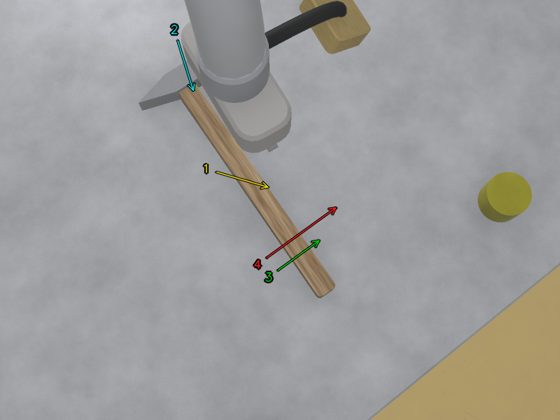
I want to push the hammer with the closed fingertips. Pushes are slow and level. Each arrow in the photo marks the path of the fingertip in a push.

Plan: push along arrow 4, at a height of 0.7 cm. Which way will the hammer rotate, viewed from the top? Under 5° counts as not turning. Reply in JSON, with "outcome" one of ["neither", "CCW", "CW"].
{"outcome": "CCW"}
